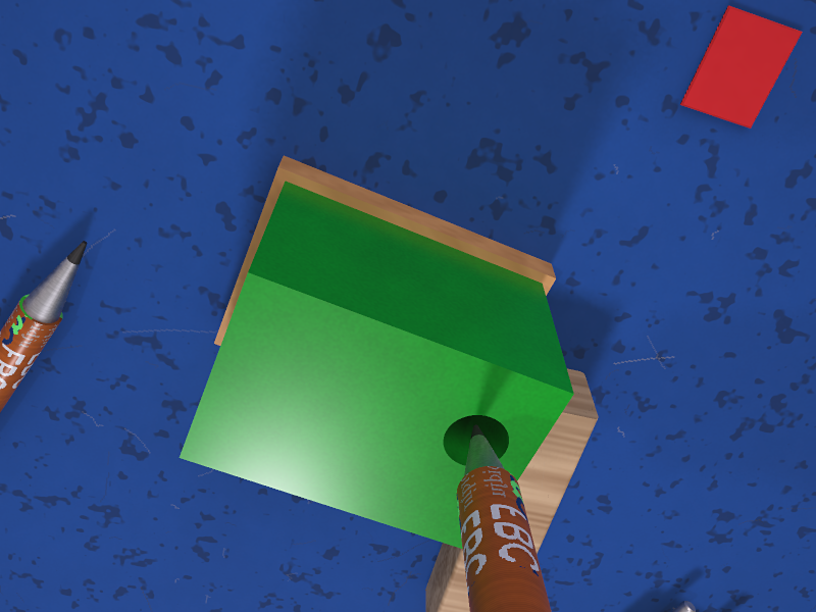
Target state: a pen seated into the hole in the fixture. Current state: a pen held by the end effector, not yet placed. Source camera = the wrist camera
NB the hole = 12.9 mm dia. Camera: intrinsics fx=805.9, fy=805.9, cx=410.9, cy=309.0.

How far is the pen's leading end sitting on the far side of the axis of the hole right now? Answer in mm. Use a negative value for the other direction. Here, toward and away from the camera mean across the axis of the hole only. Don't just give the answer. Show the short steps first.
Leading end at (475, 427), hole at (476, 441)
Gap along the axis ≈ 0.2 mm
Pushed straight in, it lands at (475, 426)
Its miss has a component of 14.8 px towards the camera
Scale that way ≈ 4.08 px/mm
Offset = 14.8 / 4.08 = 3.6 mm
Final answer: -3.6

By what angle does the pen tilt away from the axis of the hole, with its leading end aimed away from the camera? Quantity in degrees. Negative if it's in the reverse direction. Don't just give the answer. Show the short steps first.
If it were straight, the pen would be seen about 38° from end-on
It's seen about 29° from end-on
Its tail end leans 38 - 29 = 9° towards the camera, so its leading end points away from the camera
Final answer: 9

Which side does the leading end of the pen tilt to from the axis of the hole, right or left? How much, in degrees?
left, 2 degrees
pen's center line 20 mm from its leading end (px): (486, 483)
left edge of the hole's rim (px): (443, 444)
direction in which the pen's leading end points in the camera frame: [-0.01, -0.34, 0.94]
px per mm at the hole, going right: 5.1
